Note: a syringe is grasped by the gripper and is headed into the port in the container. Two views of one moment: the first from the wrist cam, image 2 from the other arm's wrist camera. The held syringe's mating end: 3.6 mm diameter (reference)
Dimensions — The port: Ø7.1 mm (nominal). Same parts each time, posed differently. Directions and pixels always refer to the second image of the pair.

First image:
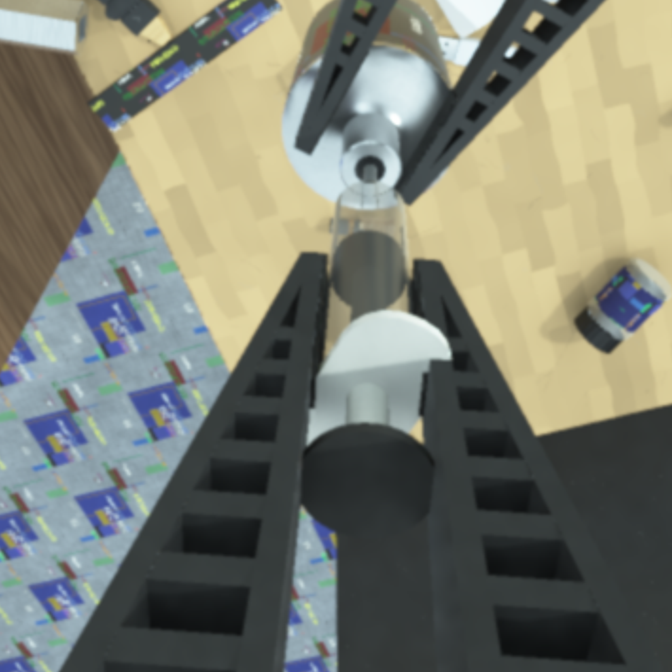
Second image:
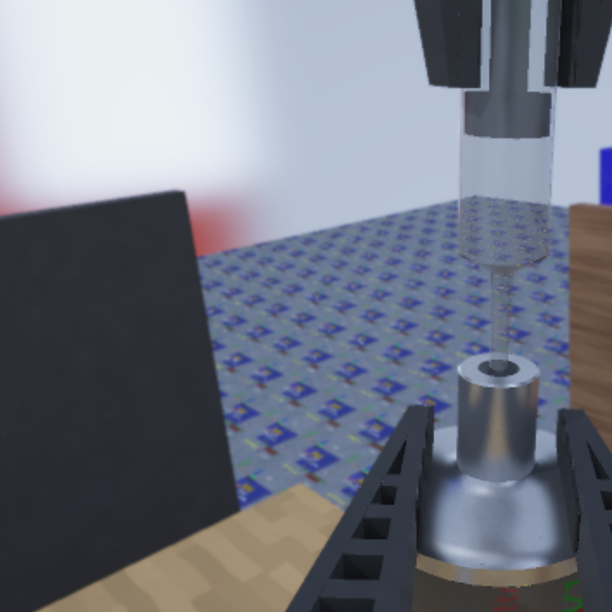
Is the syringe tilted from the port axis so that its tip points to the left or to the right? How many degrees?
0°
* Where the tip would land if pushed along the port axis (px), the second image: (498, 367)
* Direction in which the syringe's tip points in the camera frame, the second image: [-0.02, 0.95, 0.32]

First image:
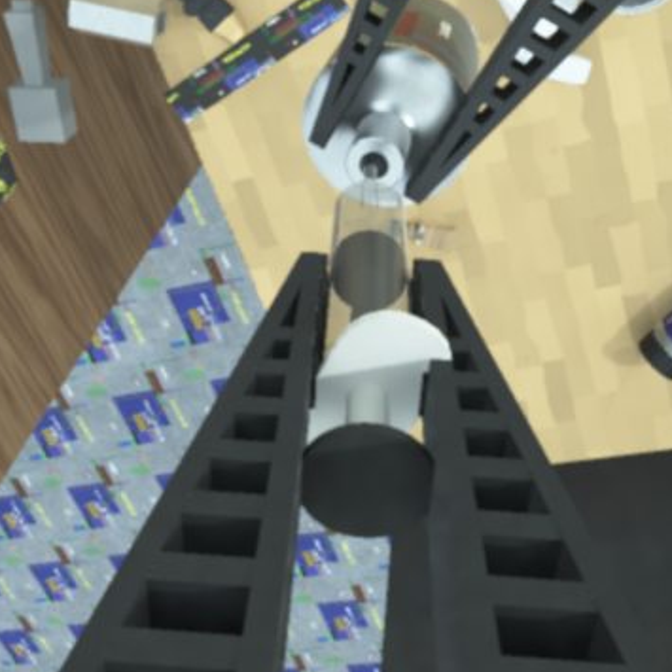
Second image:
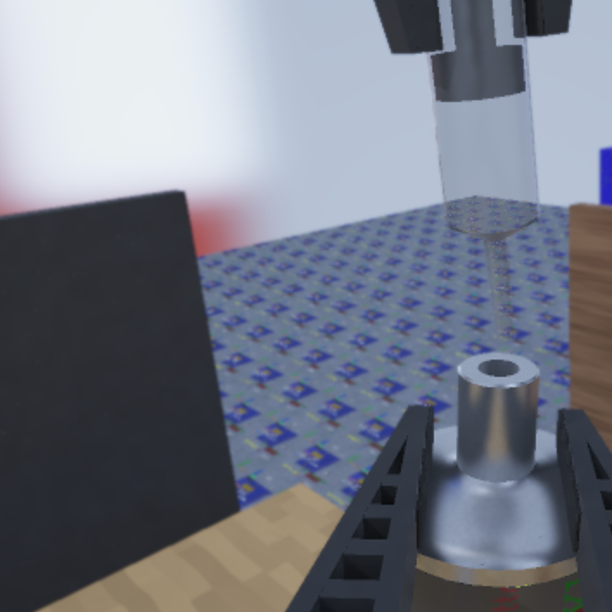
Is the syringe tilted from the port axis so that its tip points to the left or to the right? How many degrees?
7° right
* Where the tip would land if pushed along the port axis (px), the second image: (503, 371)
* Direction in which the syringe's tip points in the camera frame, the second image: [0.11, 0.92, 0.38]

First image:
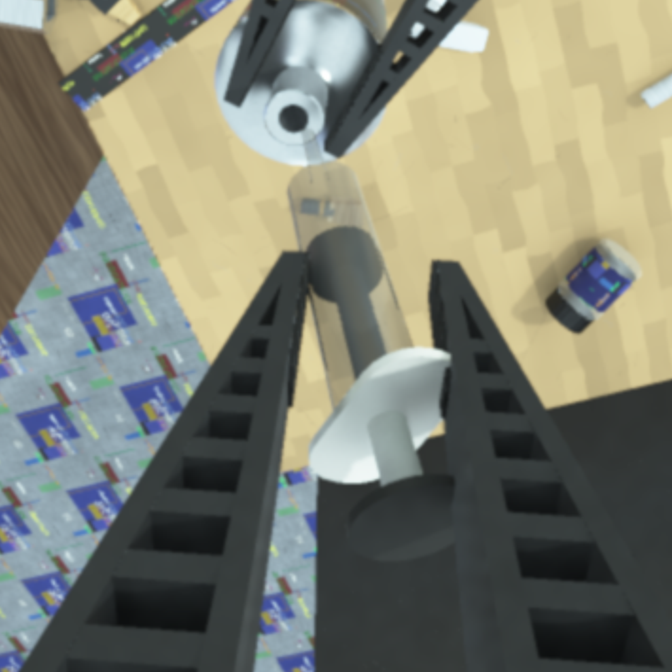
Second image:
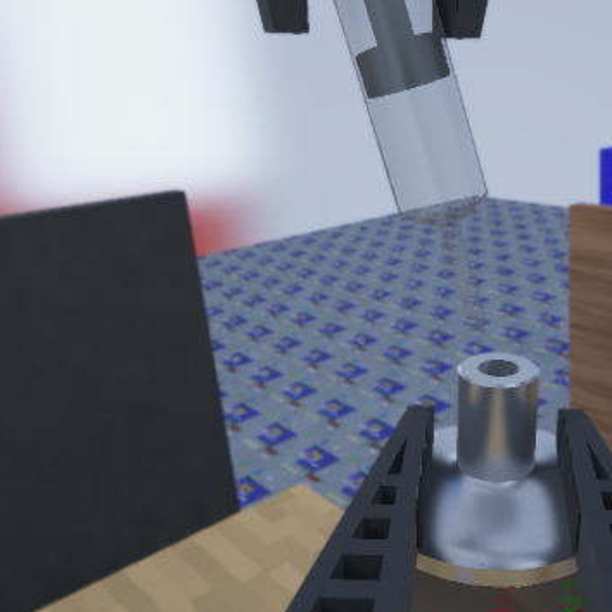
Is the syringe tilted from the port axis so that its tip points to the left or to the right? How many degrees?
17° right
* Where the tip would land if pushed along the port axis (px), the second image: (478, 371)
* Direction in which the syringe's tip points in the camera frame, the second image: [0.27, 0.93, 0.24]
